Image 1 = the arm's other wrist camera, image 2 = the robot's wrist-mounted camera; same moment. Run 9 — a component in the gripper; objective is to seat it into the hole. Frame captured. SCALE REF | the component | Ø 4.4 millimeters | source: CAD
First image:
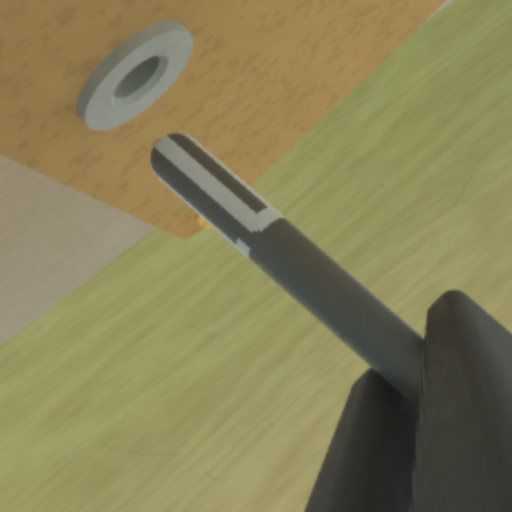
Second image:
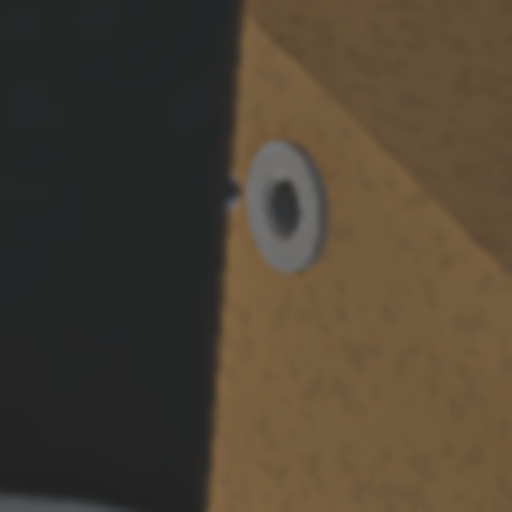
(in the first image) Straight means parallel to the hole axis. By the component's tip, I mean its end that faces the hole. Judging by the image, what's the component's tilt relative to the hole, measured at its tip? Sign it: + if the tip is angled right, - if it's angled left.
-6°

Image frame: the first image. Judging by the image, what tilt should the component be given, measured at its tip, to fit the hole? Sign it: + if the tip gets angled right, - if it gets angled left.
6°

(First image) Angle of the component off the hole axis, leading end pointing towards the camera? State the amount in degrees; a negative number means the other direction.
-8

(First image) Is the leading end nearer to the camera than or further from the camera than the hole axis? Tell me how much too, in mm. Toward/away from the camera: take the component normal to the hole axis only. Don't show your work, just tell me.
further, 0.8 mm
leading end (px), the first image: (159, 143)
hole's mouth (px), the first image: (140, 81)
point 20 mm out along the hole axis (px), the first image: (301, 255)
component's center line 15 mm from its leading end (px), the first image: (287, 256)
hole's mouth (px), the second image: (281, 207)
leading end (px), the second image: (236, 185)
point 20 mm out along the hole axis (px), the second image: (75, 232)
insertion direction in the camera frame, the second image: [0.92, -0.11, 0.37]
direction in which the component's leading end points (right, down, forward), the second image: [0.88, -0.27, 0.40]
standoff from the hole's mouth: 4.8 mm
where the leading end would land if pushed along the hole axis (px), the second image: (283, 180)
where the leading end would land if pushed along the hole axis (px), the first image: (121, 102)
